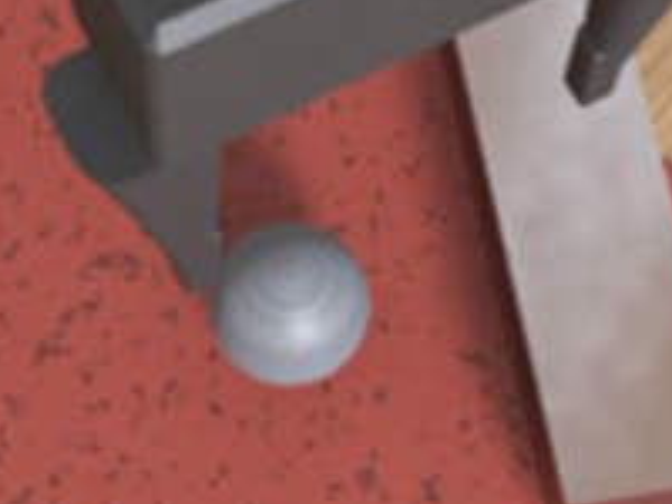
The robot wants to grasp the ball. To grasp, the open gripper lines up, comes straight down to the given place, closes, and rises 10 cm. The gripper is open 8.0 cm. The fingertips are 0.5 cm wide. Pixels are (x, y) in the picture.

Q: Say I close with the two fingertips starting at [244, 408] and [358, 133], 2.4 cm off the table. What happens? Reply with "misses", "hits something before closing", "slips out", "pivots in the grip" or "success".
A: success
